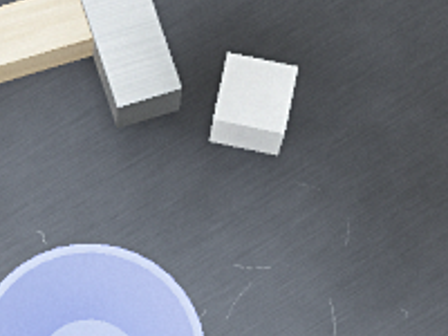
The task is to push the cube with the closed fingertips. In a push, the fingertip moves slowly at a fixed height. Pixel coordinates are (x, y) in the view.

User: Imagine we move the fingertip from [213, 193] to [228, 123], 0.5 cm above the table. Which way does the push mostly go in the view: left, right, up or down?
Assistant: up

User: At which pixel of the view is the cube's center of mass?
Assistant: [252, 104]

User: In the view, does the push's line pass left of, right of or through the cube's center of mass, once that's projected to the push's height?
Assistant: Left of it

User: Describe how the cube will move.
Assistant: It slides, and turns clockwise by about 30° (seen from above).
